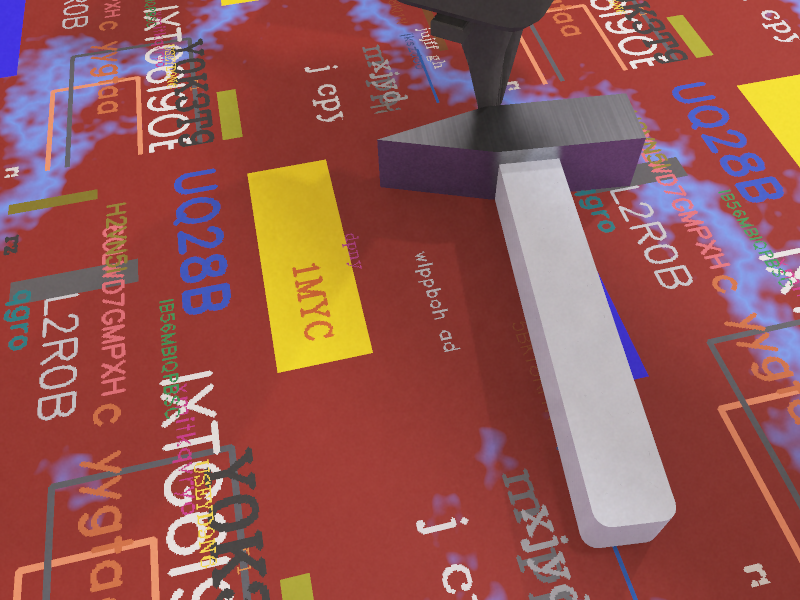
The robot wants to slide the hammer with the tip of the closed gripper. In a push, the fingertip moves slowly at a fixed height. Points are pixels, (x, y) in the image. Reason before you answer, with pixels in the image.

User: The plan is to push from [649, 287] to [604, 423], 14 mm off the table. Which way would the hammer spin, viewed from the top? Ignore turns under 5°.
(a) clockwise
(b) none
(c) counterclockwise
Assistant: Center of mass: [531, 162]
Looking along the push, its line passes 61 mm left of the center of mass.
Pushing on the left turns it clockwise.
Answer: a
